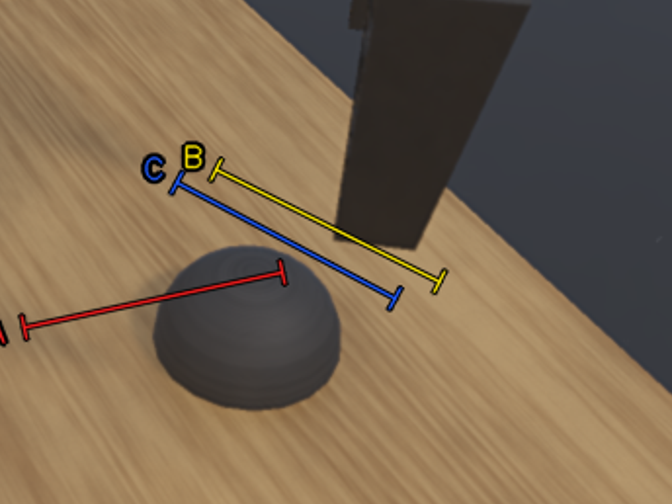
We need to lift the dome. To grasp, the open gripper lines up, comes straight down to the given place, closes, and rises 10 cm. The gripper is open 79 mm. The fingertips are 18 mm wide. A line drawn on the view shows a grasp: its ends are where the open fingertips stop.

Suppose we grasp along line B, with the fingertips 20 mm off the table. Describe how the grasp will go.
The fingers miss it, and close on air.
